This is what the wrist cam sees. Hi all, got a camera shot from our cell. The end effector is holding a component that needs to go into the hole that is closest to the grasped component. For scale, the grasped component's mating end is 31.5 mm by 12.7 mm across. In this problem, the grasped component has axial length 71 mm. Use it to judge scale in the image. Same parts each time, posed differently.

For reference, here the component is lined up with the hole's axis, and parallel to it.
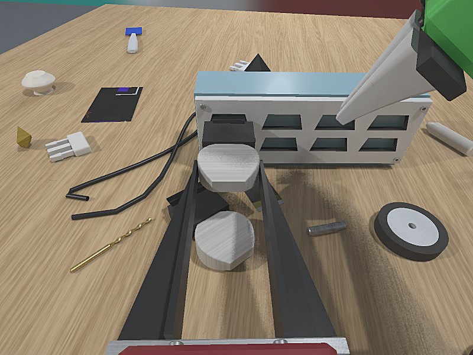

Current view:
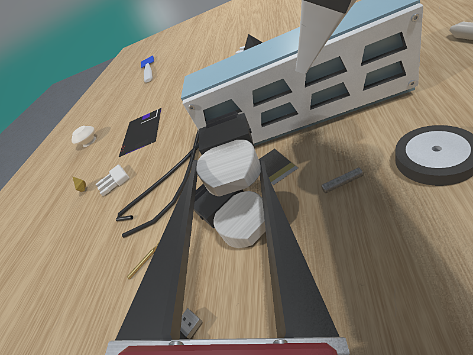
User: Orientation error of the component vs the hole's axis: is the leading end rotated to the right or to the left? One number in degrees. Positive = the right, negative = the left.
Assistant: -2

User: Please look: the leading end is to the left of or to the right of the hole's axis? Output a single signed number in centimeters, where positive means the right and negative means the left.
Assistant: +0.23

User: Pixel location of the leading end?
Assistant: (223,121)

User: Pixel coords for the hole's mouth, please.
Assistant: (220,111)

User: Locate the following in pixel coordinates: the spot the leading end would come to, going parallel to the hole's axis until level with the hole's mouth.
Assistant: (223,110)

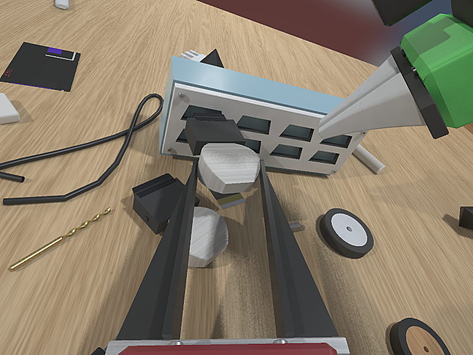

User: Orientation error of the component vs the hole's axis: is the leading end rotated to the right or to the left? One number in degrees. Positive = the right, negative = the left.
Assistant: -9

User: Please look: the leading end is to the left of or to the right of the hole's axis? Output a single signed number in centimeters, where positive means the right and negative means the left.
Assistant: +0.18

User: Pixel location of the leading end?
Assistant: (206,119)

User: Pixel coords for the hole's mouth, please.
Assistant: (203,115)

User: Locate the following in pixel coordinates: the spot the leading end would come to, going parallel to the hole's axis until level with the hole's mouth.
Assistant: (206,116)

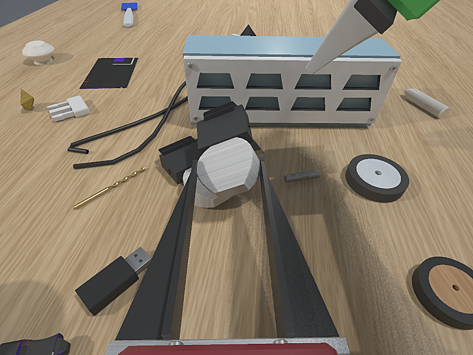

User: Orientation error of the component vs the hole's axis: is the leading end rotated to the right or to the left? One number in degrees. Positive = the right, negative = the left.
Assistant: -7

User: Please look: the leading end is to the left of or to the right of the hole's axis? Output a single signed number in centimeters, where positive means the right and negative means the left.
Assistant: +0.64

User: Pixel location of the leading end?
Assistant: (221,112)

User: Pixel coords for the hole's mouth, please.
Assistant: (215,81)

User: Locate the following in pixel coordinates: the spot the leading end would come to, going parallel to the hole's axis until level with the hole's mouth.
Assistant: (222,83)
